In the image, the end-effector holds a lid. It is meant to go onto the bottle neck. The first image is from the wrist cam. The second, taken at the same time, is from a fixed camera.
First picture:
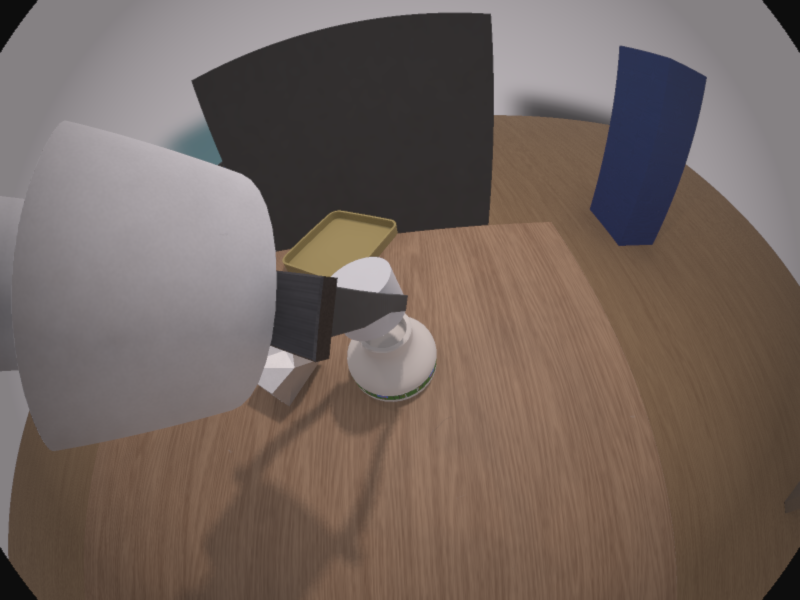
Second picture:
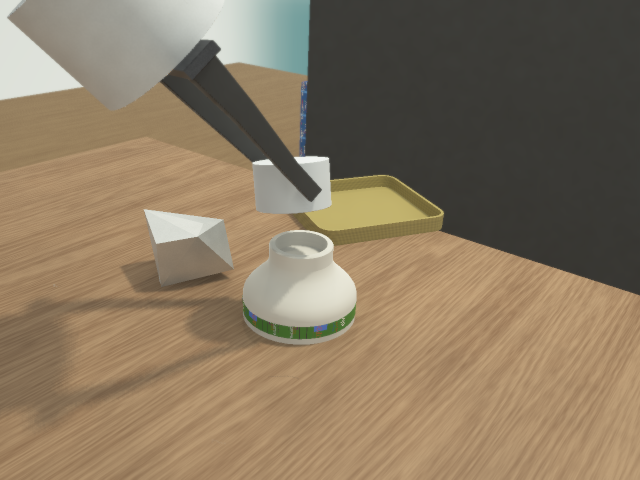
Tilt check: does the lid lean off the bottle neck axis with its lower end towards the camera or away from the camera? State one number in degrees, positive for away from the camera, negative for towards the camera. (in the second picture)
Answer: -13
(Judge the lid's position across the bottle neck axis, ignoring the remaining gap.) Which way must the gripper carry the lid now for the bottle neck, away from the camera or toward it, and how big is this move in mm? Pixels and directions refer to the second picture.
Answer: Away from the camera, 2.4 mm.
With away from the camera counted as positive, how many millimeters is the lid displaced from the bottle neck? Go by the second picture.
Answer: -2.4 mm
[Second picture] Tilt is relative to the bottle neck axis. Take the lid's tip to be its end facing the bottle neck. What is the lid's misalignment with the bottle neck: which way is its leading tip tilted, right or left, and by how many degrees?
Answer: Right, 5 degrees
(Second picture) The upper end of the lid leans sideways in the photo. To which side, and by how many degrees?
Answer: Left, 5°
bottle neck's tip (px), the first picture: (383, 328)
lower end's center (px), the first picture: (373, 313)
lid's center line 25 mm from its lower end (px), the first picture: (356, 285)
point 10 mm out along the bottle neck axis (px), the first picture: (381, 320)
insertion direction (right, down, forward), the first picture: [0.12, 0.65, 0.75]
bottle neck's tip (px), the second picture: (301, 243)
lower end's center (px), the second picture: (293, 207)
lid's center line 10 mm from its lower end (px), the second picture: (292, 190)
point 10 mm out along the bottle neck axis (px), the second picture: (301, 228)
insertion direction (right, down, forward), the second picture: [-0.04, 0.90, 0.43]
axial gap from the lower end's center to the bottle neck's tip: 25.4 mm
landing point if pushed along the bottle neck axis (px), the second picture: (292, 244)
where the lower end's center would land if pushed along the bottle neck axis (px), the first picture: (380, 334)
